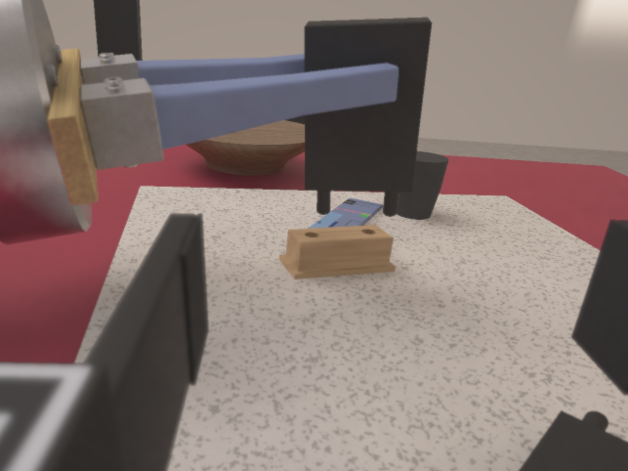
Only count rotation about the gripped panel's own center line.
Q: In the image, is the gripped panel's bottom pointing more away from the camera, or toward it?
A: Away
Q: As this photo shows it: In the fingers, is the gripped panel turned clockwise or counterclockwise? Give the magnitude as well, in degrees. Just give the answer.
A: 26° clockwise
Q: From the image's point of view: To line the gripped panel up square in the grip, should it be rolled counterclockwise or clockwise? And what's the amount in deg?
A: 26° counterclockwise
